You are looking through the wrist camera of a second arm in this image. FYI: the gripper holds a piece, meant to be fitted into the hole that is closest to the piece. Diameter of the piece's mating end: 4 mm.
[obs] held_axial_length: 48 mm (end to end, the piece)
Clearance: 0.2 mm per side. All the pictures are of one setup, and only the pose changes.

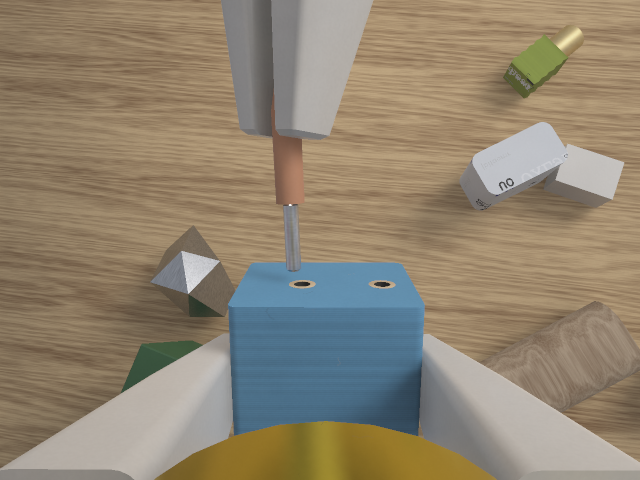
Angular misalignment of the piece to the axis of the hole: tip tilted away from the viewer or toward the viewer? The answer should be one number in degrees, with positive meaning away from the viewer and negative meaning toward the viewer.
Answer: -3
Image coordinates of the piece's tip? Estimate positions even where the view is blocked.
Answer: (293, 270)

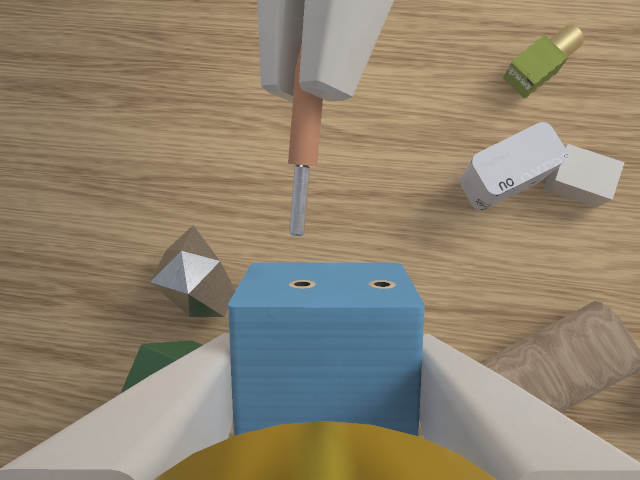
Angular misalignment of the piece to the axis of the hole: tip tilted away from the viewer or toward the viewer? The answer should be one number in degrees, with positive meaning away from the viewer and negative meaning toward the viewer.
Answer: -4
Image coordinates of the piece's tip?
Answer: (296, 235)
